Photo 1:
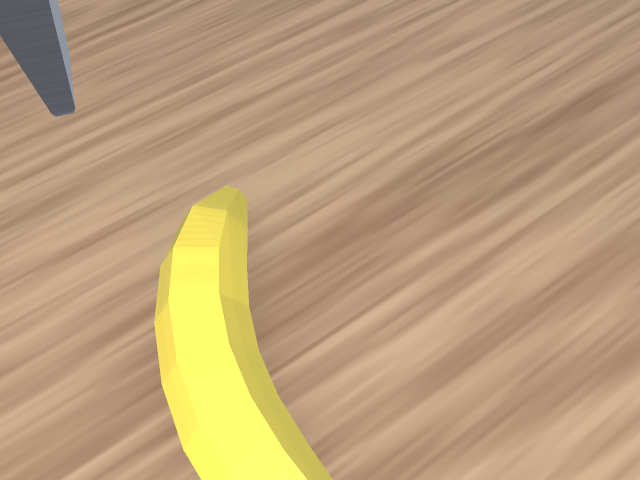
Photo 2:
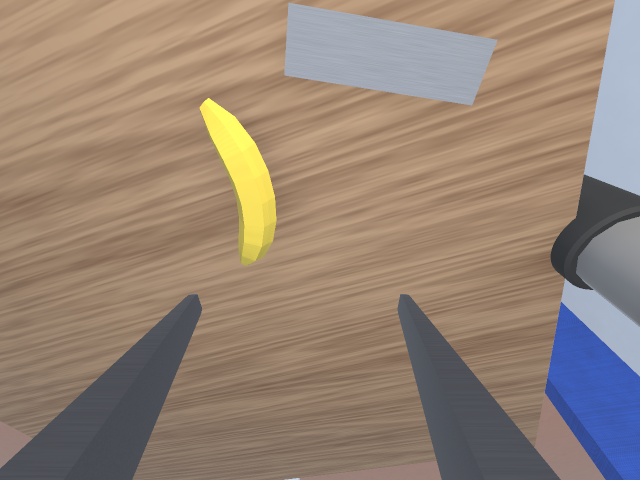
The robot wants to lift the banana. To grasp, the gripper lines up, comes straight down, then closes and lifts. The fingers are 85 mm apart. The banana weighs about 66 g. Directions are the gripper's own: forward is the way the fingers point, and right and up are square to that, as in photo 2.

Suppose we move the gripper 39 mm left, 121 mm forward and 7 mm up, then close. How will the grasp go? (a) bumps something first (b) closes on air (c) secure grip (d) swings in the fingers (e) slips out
c

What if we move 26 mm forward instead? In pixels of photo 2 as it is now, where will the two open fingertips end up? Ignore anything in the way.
(219, 264) and (386, 264)

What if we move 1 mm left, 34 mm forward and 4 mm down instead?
(224, 262) and (380, 262)

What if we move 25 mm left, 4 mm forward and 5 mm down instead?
(149, 303) and (338, 303)

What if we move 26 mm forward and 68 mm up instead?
(183, 119) and (408, 118)
